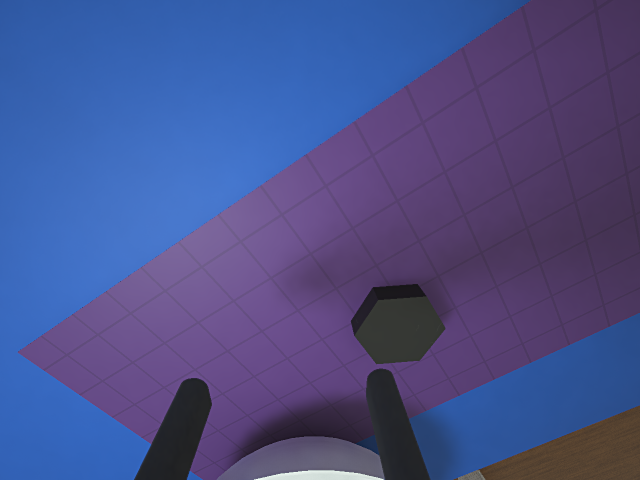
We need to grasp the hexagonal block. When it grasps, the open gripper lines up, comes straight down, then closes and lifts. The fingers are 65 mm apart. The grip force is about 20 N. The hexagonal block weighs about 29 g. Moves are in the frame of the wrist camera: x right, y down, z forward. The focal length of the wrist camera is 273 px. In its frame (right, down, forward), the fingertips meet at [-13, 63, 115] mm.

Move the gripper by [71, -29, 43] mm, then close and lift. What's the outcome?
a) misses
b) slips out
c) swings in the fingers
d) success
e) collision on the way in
a
